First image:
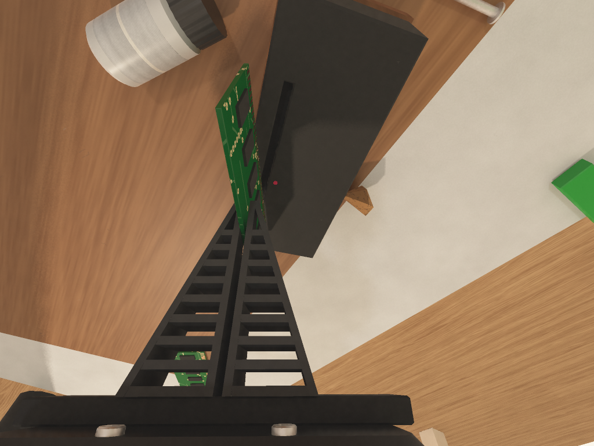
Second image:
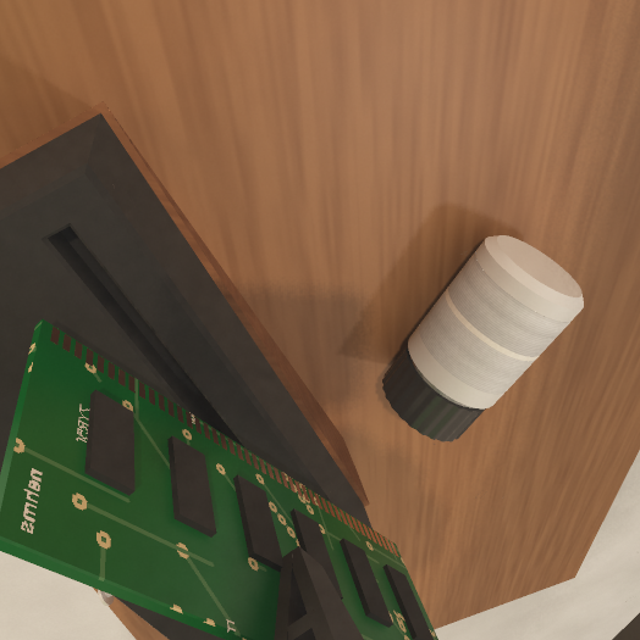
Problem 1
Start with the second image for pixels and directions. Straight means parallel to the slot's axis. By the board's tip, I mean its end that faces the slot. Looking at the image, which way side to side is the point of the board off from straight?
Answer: Left

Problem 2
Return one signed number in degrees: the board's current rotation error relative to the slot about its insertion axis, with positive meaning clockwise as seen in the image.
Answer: -15.6

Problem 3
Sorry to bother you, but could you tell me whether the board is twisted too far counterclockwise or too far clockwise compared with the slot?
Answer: Counterclockwise

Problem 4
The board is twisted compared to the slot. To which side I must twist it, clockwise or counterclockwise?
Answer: Clockwise

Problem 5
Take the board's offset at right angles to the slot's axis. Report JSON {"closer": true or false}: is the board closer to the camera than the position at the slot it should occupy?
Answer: {"closer": false}

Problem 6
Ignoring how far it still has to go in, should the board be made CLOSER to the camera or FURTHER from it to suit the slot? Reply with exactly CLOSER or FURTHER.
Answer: CLOSER

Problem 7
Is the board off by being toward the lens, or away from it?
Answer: Away from the lens, 4.2 mm.

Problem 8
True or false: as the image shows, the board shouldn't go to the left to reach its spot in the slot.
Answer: False

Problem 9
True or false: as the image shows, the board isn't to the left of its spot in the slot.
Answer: True
